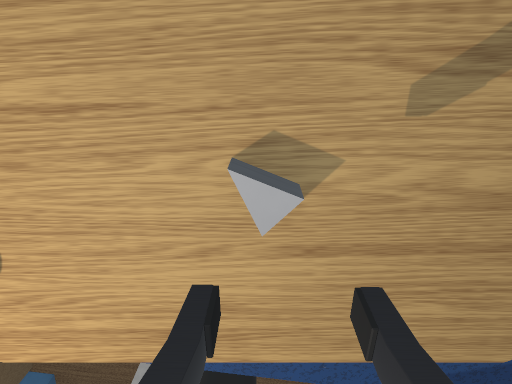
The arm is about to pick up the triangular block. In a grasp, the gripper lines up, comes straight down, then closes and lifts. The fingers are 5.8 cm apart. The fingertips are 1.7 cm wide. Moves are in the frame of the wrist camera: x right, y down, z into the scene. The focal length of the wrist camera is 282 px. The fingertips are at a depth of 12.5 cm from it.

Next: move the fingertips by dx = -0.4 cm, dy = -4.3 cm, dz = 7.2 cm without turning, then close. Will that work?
Yes

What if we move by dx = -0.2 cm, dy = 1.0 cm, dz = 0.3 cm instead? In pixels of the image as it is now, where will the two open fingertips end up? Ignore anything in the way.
(216, 319) and (345, 321)

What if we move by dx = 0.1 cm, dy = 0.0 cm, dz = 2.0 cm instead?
(226, 285) and (340, 287)

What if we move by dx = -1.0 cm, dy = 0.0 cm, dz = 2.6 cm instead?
(208, 281) and (316, 282)

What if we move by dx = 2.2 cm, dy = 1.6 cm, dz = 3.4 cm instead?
(267, 305) and (371, 307)

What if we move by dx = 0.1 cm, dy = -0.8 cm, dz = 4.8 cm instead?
(231, 257) and (326, 258)

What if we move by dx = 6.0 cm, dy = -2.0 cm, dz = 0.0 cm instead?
(356, 254) and (489, 256)

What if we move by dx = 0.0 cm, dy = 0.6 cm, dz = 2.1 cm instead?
(225, 295) and (337, 297)
